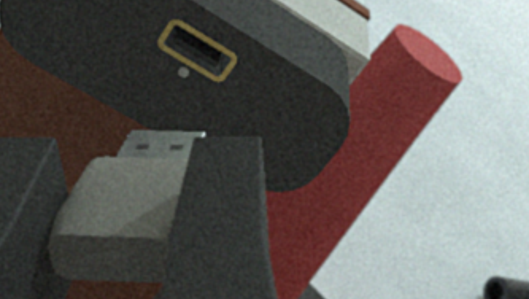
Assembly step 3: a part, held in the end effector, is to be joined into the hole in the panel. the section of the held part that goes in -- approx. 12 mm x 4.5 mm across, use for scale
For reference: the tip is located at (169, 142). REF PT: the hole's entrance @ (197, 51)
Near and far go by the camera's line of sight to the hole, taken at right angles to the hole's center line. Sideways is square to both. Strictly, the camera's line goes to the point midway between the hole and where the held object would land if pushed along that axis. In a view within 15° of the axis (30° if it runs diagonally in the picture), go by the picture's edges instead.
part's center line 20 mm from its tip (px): (136, 208)
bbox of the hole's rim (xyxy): [162, 23, 232, 77]
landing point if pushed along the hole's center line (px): (197, 51)
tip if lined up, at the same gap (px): (169, 142)
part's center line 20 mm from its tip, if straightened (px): (147, 215)
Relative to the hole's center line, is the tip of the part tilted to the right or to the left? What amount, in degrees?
5° right
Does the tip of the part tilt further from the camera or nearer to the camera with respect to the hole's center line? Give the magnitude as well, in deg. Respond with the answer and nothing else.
2° further
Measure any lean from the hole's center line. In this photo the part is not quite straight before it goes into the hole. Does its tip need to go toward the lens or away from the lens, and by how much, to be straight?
Toward the lens, 2°
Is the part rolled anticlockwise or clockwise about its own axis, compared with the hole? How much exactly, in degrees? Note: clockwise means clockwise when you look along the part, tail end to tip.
36° anticlockwise
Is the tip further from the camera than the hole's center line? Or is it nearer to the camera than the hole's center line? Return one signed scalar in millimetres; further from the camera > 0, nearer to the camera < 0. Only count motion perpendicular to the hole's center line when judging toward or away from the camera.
0
